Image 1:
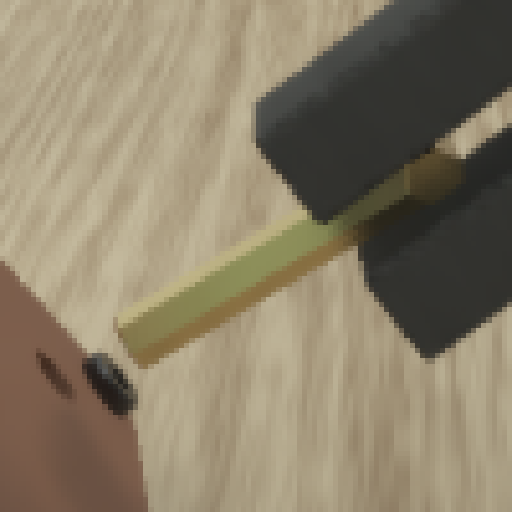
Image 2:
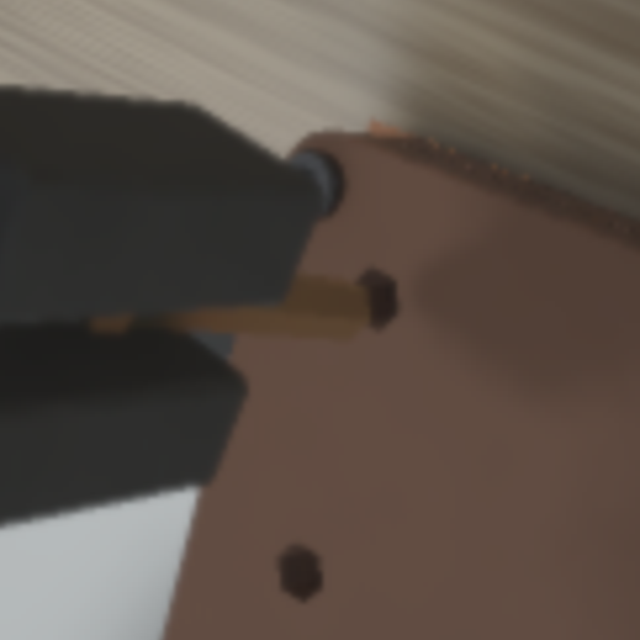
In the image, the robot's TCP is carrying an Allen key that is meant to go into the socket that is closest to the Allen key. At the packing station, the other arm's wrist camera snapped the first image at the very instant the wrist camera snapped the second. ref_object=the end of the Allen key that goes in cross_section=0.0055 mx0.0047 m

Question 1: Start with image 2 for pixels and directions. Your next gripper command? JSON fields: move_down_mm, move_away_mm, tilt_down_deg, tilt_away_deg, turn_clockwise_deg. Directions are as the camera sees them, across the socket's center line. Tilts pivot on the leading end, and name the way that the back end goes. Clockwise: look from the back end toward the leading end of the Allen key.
{"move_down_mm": -0.8, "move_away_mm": 2.9, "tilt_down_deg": 5, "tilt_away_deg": 4, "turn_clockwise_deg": 0}
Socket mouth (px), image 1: (55, 377)
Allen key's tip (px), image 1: (128, 344)
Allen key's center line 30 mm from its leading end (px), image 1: (420, 172)
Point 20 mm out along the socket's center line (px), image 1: (232, 244)
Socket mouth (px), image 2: (374, 299)
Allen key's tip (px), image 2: (348, 309)
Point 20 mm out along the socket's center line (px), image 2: (222, 307)
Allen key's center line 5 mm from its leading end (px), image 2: (313, 306)
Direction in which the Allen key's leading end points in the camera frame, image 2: [0.52, 0.02, 0.85]
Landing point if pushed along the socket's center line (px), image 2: (400, 306)
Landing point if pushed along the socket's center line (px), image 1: (60, 394)
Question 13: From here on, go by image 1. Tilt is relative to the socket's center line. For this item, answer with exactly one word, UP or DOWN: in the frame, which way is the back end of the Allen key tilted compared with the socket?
DOWN
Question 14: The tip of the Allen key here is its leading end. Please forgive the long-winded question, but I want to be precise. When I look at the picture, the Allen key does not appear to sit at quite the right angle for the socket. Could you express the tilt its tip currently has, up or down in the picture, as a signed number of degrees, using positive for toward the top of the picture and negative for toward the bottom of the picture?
+6°
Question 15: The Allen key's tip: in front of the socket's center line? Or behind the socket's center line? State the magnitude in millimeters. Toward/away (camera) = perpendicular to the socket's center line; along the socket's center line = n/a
In front, 3 mm
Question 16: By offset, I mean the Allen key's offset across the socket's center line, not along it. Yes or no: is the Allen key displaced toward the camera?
Yes
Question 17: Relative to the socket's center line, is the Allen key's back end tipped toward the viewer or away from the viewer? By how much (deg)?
Away, 1°
